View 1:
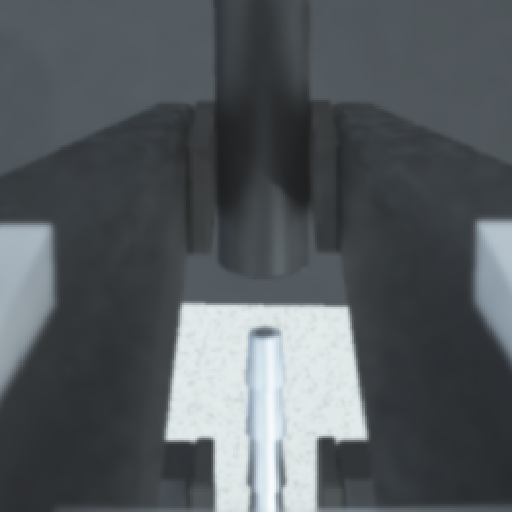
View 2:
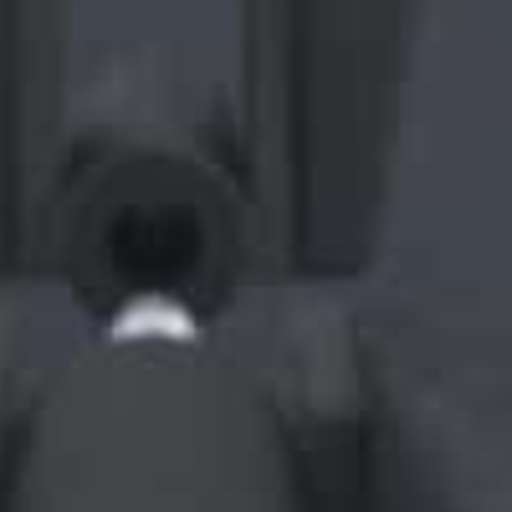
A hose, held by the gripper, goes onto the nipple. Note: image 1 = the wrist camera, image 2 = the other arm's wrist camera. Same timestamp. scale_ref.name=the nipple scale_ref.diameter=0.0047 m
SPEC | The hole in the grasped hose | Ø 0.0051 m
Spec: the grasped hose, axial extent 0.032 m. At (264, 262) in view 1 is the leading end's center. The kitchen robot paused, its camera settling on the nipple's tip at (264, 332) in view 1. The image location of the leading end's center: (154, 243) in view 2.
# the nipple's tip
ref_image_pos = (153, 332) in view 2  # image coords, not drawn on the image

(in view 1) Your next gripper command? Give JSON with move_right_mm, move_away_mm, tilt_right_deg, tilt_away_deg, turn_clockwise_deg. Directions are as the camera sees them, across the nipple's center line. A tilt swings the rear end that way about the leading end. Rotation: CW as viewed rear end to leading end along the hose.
{"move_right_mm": -0.1, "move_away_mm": 2.6, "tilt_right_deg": 0, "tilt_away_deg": 0, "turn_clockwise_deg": 0}

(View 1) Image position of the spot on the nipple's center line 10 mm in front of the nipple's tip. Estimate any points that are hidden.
(263, 246)

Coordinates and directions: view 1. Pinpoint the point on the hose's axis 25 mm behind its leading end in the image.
(261, 38)

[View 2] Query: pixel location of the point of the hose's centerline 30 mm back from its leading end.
(153, 143)

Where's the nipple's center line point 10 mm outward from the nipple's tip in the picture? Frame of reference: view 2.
(153, 288)

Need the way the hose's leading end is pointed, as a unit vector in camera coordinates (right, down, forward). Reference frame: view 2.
[0.00, 0.11, -0.99]

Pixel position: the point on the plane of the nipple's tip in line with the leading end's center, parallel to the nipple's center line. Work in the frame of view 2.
(154, 281)

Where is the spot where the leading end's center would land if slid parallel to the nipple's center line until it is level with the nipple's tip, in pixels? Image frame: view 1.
(265, 341)
